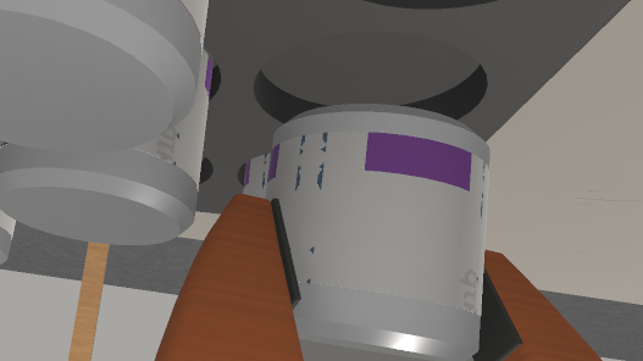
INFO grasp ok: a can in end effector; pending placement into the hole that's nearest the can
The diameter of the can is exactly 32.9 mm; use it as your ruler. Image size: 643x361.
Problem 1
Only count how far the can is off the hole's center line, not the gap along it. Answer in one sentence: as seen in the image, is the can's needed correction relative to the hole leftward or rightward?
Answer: Its needed correction is leftward.
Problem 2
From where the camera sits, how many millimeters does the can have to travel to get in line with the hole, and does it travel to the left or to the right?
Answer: 2.1 mm, to the left
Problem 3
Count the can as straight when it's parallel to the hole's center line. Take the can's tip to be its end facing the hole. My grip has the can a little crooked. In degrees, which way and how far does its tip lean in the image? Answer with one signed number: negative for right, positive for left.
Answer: -4.1°
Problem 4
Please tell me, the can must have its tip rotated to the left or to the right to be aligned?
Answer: To the left.
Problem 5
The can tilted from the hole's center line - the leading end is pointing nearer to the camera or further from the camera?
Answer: nearer
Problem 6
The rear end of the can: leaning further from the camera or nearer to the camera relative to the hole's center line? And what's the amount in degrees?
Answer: 6.1 degrees further
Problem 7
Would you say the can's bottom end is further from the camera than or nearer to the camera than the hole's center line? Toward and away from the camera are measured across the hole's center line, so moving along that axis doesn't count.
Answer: further
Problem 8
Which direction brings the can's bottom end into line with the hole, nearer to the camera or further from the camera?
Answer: nearer
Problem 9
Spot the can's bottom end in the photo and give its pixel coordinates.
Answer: x=377, y=136
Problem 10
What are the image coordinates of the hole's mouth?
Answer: x=364, y=93
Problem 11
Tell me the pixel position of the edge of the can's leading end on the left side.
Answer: x=287, y=130
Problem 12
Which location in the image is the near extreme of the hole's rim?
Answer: x=364, y=31
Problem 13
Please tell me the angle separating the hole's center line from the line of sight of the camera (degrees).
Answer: 61.4
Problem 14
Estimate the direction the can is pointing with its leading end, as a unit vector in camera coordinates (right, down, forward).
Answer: [0.17, -0.96, 0.23]
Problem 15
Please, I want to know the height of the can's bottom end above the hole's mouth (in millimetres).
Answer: 7.2
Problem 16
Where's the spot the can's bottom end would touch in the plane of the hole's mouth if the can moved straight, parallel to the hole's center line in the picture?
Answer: x=377, y=97
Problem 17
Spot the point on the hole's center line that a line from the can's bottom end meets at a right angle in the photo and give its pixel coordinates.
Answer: x=363, y=132
